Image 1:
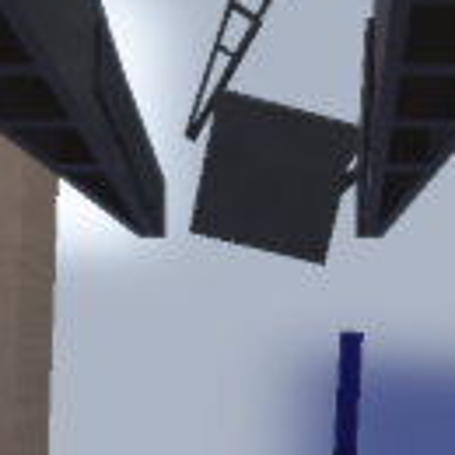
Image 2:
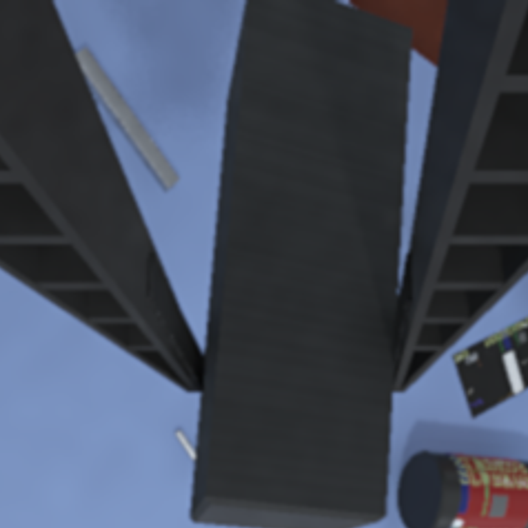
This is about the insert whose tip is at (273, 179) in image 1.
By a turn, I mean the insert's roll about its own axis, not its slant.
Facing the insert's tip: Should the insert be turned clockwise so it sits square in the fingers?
Yes
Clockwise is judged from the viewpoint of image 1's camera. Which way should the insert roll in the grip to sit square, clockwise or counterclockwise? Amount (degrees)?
Clockwise, 18°
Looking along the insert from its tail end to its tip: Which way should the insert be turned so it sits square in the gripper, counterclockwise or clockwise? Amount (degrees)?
Counterclockwise, 18°
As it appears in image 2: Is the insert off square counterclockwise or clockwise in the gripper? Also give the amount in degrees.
Clockwise, 18°
